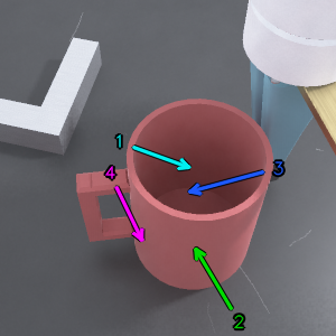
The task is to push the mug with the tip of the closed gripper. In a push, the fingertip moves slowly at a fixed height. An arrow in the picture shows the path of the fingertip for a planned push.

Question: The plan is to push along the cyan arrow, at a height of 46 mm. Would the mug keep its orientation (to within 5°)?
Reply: No.
